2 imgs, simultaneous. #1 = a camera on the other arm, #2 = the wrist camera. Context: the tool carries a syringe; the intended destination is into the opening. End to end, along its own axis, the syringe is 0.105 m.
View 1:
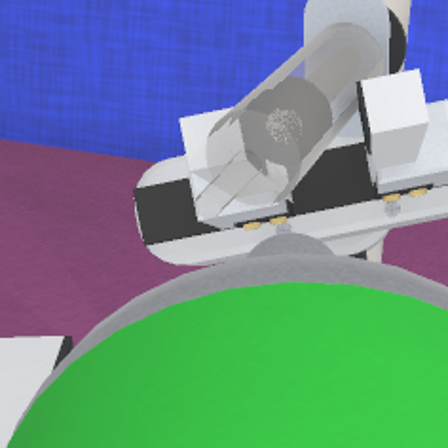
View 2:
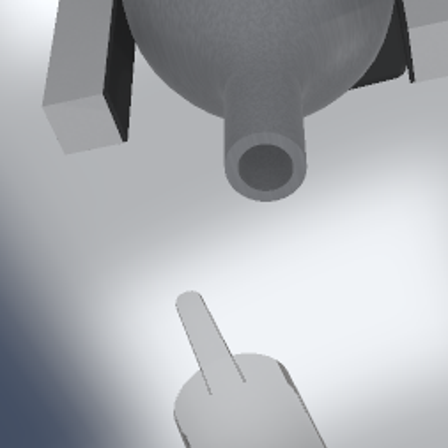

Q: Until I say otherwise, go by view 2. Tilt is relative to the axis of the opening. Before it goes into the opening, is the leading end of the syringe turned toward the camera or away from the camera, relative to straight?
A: away
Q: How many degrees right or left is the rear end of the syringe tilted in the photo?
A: 17.5° right.
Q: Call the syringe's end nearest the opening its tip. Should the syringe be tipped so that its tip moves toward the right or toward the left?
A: Its tip should move toward the right.
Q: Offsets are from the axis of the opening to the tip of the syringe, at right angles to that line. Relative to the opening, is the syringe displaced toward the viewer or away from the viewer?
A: Away from the viewer
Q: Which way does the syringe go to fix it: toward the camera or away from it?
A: Toward the camera, 3.3 mm.
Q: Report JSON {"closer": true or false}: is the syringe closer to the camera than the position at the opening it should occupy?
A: {"closer": false}
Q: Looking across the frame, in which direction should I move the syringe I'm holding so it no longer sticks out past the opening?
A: To the right.
